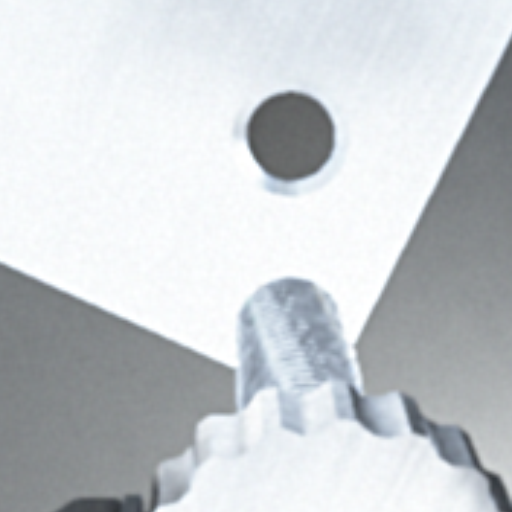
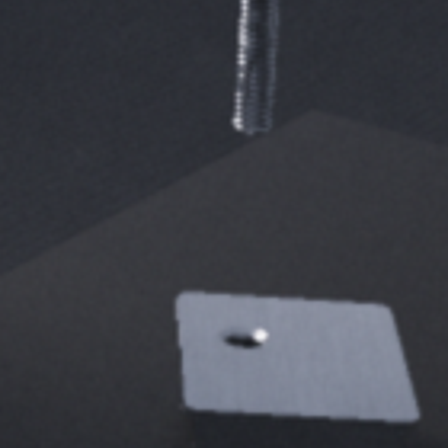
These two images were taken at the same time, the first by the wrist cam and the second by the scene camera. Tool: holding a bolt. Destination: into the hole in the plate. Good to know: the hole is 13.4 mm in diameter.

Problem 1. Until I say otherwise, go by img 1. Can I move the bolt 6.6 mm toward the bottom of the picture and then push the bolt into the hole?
Not yet. That move goes the wrong way. Tilt the bolt's rear end 2° left, pivoting on its tip. Shift the bolt 6.6 mm toward the top of the picture. Then push it straight in.

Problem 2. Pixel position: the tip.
[289, 325]

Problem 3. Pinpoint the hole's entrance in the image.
[290, 138]

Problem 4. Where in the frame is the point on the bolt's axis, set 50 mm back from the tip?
[315, 497]

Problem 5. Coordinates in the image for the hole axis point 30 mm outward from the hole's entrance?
[291, 182]

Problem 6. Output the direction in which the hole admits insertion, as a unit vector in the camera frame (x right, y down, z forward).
[-0.02, -0.33, 0.94]

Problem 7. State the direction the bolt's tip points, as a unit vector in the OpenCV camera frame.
[-0.06, -0.32, 0.95]

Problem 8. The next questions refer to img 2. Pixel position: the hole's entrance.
[243, 337]

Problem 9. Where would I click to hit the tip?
[253, 126]

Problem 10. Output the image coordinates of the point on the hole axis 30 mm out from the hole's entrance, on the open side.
[250, 255]

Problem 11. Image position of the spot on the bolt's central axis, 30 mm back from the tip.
[258, 35]

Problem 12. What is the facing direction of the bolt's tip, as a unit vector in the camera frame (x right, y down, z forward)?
[-0.09, 0.81, 0.58]

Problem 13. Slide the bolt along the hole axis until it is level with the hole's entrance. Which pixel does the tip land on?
[235, 329]

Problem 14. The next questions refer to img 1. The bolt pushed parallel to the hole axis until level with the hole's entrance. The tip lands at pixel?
[288, 183]
